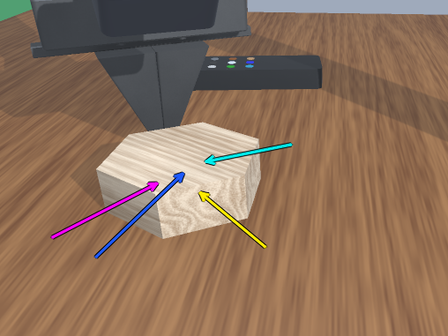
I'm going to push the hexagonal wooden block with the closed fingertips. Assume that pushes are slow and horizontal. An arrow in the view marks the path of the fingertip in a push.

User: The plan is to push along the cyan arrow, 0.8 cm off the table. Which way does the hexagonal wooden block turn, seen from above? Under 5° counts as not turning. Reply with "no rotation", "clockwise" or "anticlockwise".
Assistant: anticlockwise
